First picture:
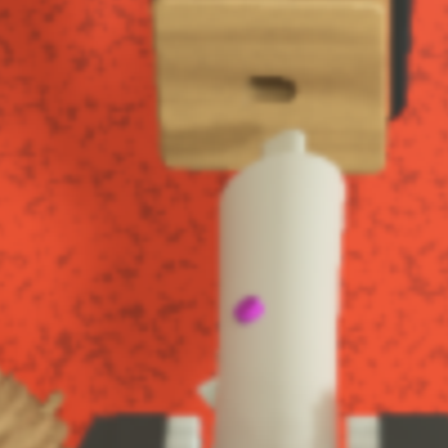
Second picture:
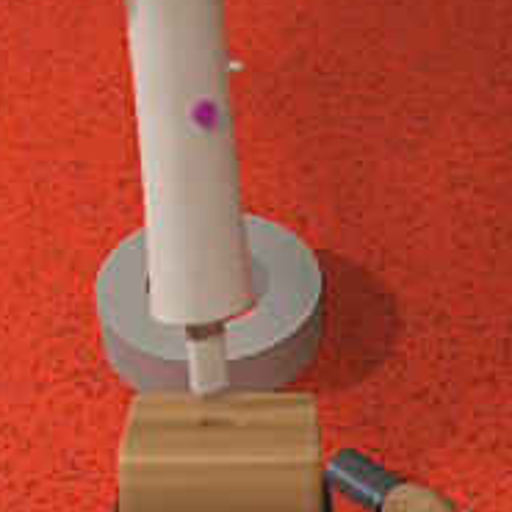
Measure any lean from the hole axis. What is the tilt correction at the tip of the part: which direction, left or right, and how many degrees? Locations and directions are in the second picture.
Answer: Left, 4°
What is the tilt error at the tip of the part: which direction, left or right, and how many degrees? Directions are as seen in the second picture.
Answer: Right, 4°
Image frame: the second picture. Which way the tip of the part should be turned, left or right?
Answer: It should be turned to the left.
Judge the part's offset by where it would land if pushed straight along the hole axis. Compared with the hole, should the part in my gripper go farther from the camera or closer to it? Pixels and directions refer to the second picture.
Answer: It should go closer to the camera.
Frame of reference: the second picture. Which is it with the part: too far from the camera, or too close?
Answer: Too far from the camera, 3.6 mm.
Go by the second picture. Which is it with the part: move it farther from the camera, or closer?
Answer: Move it closer to the camera, 3.6 mm.
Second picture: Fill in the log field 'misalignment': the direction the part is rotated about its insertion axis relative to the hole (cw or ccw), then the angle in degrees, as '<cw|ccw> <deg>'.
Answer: ccw 31
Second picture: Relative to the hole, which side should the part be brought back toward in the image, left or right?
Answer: Right
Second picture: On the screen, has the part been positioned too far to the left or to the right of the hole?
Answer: It has been positioned too far to the left.
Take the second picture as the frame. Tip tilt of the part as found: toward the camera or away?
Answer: As found, the tip is tilted 4° away from the camera.
